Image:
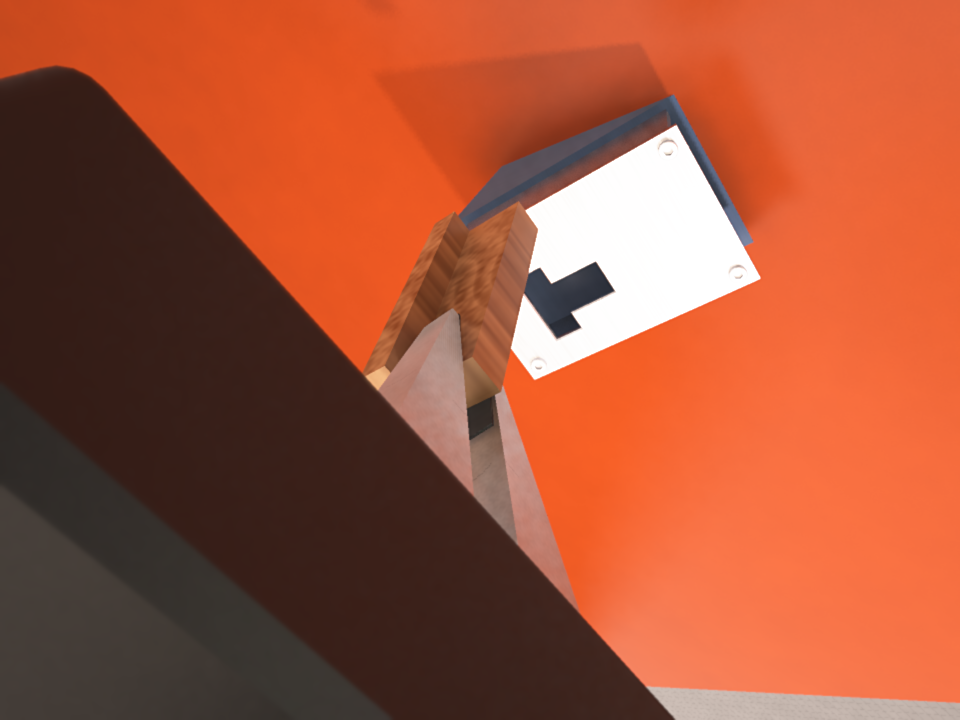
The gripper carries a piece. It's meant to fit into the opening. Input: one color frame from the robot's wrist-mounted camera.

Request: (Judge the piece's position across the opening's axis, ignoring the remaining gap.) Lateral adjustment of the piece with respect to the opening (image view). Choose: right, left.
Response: Right
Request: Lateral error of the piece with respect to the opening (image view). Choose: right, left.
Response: Left
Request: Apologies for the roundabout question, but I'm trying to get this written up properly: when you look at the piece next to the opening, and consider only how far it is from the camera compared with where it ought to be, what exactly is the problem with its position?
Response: It's too close to the camera
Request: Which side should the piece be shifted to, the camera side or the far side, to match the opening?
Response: The far side, 33.7 mm.
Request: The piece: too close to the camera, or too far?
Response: Too close
